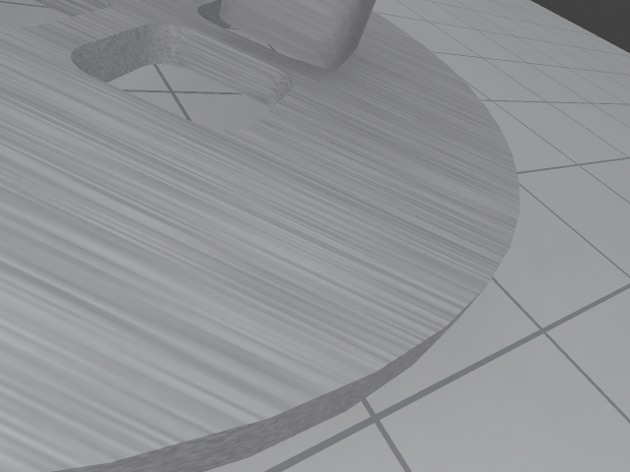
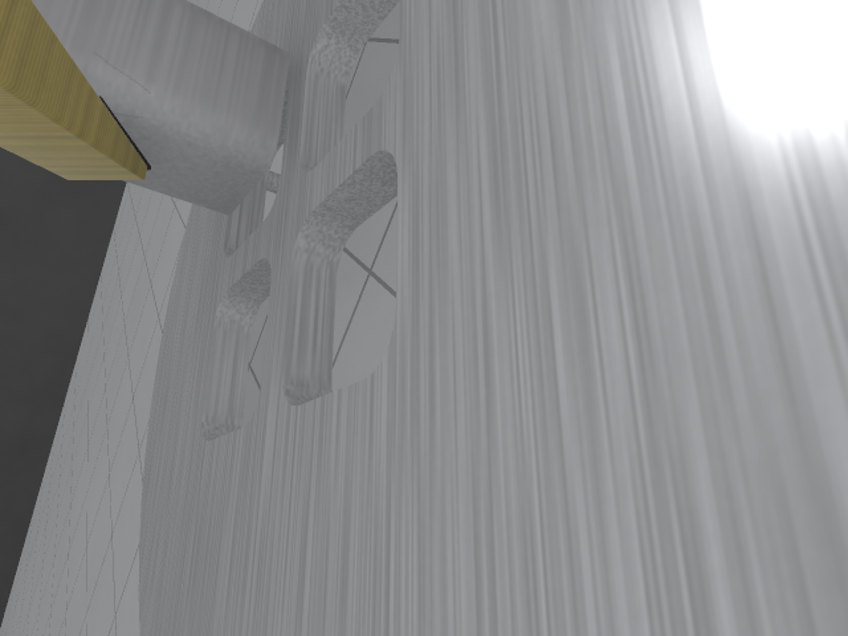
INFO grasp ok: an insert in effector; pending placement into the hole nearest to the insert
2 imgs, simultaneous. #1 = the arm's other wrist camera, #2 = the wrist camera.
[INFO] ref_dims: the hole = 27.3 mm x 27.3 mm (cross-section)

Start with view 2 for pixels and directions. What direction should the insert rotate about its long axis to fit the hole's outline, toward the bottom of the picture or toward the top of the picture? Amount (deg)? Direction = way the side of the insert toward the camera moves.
0°

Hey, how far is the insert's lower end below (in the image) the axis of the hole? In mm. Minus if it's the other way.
-6.5

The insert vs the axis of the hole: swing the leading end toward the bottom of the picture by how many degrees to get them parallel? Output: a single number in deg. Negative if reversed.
-1

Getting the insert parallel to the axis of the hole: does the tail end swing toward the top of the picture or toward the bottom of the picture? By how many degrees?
1° down

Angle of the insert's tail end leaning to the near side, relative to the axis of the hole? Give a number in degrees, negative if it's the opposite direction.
-1
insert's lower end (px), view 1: (293, 31)
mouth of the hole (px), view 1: (275, 25)
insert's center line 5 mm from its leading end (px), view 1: (301, 6)
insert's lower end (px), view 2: (255, 136)
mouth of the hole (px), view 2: (253, 173)
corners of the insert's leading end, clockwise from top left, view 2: (292, 39), (275, 159), (223, 223), (240, 117)
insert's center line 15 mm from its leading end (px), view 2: (170, 100)
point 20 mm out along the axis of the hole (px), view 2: (137, 132)
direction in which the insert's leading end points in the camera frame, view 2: [0.81, 0.23, 0.54]
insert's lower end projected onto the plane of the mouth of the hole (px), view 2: (264, 139)
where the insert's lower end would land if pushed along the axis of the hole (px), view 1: (291, 39)

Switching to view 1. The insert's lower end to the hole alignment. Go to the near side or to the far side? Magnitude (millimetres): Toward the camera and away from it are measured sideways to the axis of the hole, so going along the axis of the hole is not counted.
5.2 mm to the far side

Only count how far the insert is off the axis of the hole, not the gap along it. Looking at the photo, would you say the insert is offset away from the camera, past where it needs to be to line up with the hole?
No
